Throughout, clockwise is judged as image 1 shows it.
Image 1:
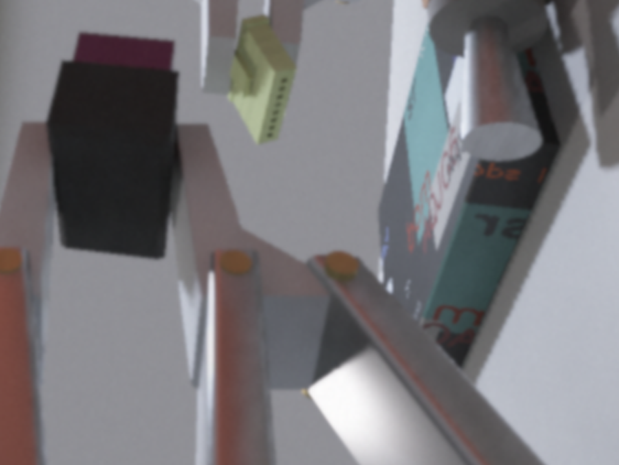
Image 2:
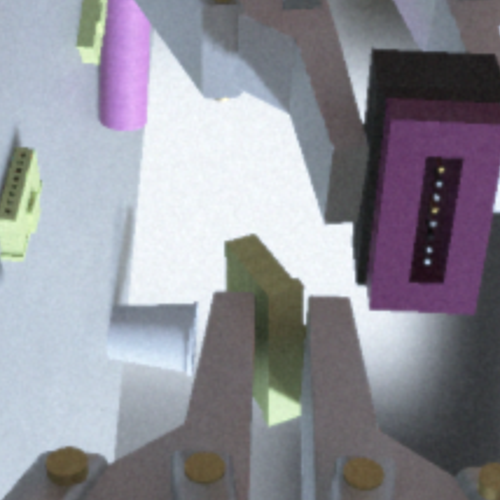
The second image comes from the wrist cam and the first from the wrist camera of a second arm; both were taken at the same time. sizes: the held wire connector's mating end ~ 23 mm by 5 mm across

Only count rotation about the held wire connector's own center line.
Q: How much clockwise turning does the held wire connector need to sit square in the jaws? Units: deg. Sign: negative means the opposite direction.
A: -3

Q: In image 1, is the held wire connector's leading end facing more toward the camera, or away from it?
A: Toward
